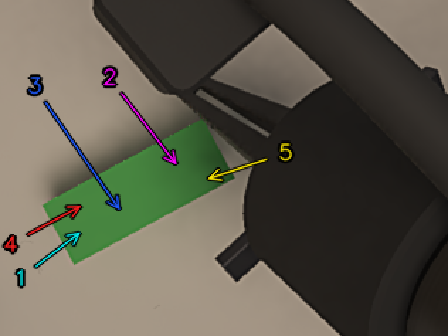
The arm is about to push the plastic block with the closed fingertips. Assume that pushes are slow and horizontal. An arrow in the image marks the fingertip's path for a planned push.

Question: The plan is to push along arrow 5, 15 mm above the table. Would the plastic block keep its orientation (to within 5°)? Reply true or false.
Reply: true
